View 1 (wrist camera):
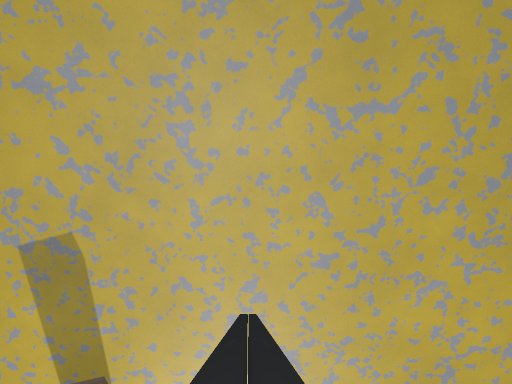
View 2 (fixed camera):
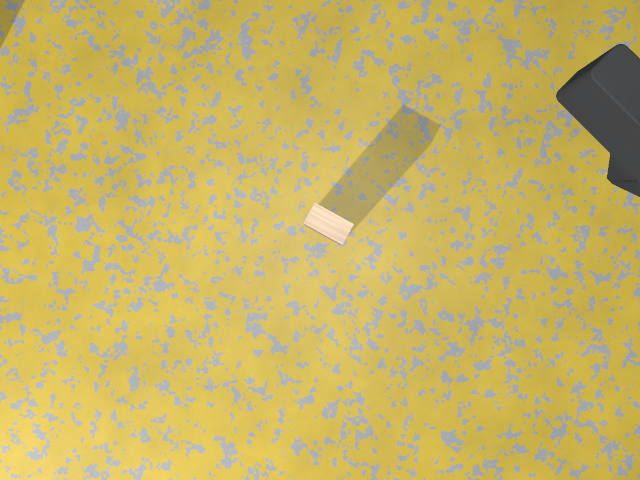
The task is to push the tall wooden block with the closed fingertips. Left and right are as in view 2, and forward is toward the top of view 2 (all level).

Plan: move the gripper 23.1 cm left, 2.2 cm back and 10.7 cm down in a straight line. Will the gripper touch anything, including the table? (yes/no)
yes
